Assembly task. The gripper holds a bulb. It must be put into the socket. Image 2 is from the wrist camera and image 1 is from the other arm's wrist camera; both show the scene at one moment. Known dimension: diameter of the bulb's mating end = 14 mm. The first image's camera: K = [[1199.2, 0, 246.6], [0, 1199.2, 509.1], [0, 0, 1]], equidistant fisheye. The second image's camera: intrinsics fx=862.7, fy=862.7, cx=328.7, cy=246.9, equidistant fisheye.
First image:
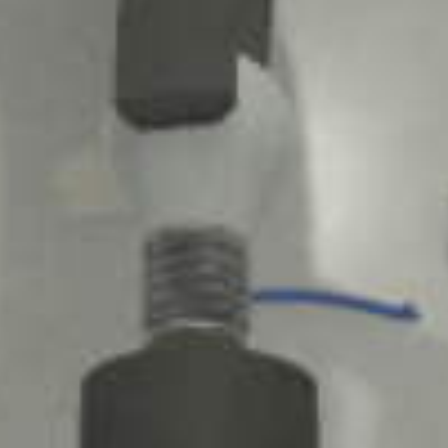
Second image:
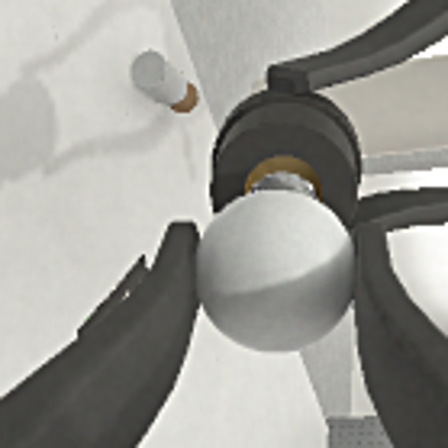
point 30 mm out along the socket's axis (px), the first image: (202, 172)
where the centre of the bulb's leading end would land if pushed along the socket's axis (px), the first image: (195, 387)
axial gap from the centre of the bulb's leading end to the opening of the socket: 5.1 mm
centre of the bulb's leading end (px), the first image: (195, 348)
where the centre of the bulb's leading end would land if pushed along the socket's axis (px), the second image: (283, 196)
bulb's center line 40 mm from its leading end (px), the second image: (272, 300)
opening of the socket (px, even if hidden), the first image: (199, 387)
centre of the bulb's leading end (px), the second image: (282, 205)
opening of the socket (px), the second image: (283, 193)
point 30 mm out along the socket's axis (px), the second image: (277, 255)
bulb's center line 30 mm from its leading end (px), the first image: (199, 140)
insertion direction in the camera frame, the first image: [0.00, 0.97, -0.24]
